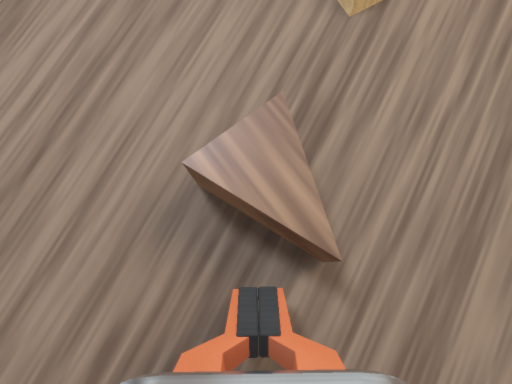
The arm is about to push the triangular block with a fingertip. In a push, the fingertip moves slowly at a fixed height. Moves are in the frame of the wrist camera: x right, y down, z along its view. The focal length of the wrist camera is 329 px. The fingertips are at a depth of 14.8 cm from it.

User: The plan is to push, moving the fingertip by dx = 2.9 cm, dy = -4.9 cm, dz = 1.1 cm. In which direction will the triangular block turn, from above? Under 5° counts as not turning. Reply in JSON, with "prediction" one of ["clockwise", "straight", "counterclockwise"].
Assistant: {"prediction": "counterclockwise"}
